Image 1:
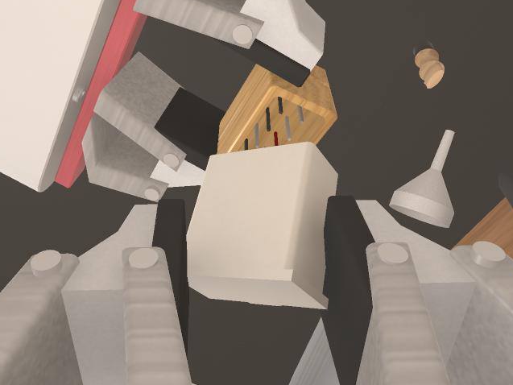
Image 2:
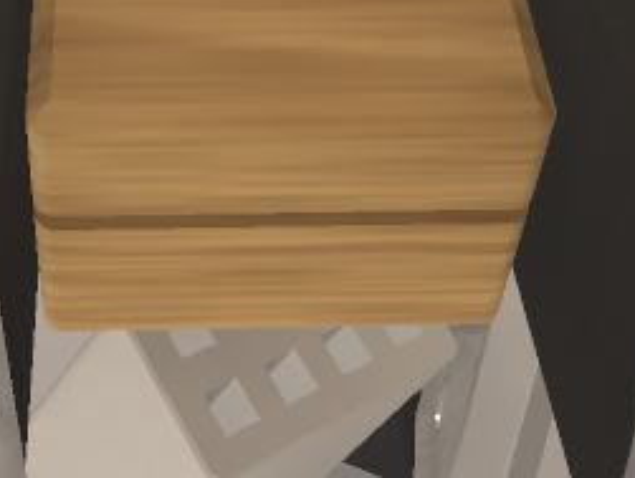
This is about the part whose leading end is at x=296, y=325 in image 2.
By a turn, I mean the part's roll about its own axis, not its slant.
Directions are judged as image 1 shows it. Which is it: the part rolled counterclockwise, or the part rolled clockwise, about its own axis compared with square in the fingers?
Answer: counterclockwise

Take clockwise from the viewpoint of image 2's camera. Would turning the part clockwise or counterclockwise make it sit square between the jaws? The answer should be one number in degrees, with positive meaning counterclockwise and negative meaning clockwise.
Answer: +35

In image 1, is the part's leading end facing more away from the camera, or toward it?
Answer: away

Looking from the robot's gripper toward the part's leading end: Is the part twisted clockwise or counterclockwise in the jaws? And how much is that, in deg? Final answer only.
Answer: counterclockwise, 35°
